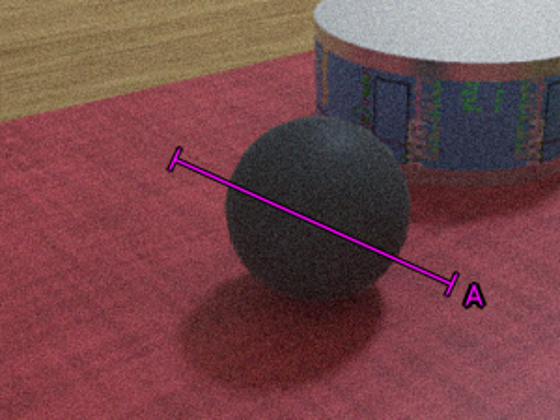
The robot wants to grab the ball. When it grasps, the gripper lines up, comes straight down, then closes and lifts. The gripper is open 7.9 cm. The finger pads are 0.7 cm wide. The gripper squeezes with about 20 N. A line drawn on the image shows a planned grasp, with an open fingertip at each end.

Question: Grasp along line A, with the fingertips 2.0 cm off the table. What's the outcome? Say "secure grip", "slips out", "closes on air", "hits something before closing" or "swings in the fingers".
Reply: secure grip
